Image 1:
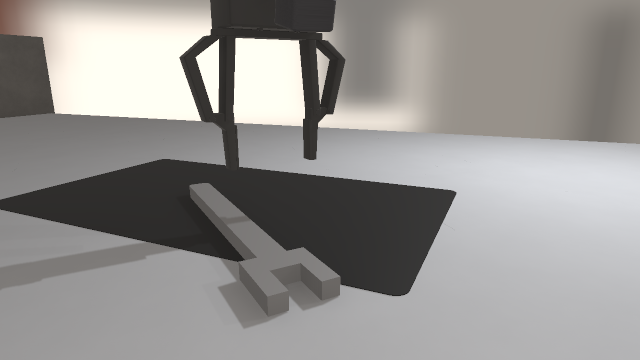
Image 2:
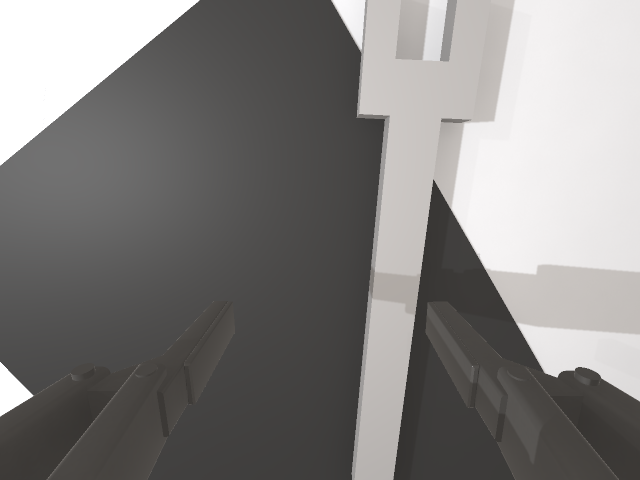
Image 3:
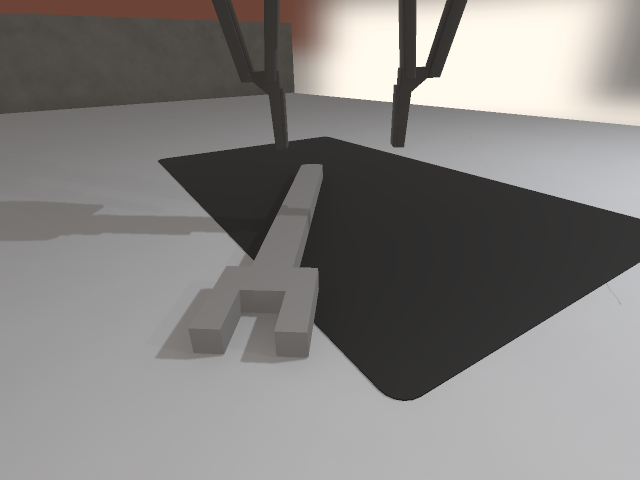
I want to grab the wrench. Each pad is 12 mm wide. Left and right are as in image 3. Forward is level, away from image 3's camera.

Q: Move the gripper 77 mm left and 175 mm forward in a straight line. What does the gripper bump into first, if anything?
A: Nothing
